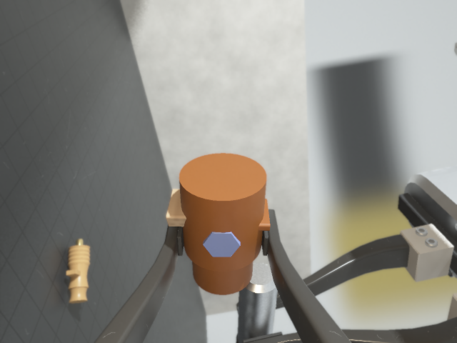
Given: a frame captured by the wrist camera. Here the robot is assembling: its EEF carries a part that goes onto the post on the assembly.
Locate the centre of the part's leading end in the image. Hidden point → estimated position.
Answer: (222, 271)
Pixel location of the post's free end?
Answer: (259, 273)
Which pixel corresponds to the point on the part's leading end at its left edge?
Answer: (193, 269)
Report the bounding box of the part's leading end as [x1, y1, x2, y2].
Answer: [192, 250, 252, 295]
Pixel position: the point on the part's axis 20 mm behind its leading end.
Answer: (222, 229)
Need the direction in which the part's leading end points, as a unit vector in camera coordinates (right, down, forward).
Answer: [-0.01, 0.84, 0.54]
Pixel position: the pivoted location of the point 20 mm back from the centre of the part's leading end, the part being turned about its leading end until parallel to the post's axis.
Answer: (222, 228)
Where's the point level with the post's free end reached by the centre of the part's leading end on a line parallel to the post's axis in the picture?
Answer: (222, 287)
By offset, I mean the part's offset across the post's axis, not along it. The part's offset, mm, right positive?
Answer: -13.8 mm
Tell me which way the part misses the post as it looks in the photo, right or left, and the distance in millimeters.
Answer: Left, 13.8 millimeters
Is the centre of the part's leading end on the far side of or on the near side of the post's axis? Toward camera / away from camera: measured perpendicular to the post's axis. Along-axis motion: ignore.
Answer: near side
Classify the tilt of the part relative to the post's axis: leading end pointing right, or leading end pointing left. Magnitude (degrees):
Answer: 0 degrees
